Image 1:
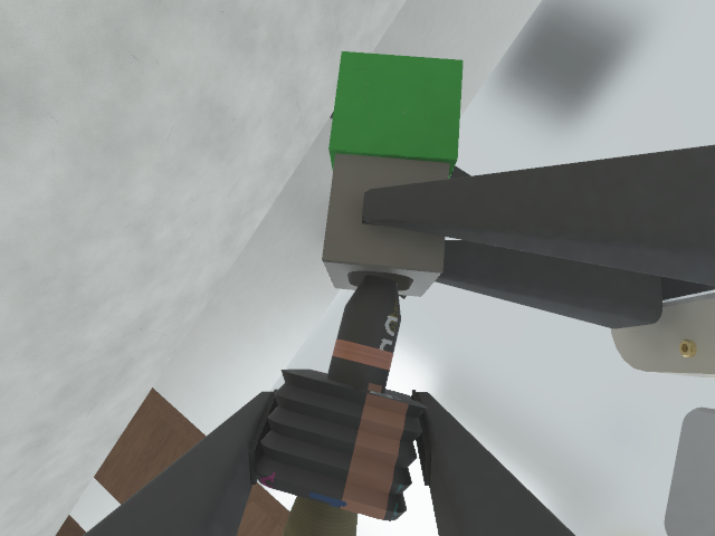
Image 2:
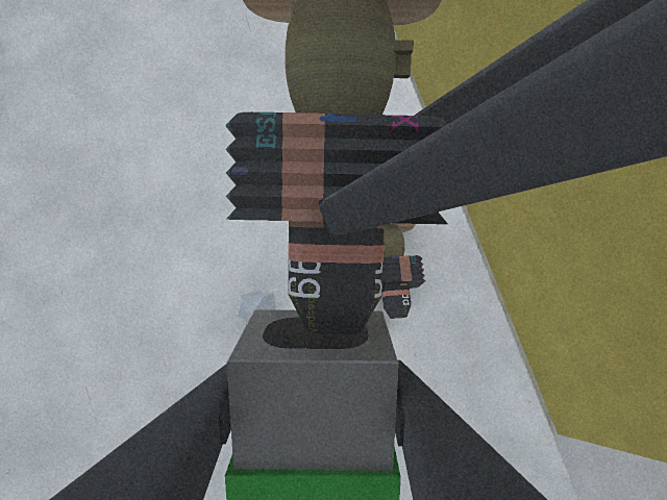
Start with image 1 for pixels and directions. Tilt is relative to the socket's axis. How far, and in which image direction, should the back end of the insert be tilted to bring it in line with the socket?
8° to the right
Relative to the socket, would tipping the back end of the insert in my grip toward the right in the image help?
Yes
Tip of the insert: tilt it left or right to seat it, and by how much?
Left by 8°
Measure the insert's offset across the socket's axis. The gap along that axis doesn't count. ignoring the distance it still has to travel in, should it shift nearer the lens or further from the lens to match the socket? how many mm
further from the lens, 4.2 mm
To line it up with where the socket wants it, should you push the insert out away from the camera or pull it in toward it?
Push out
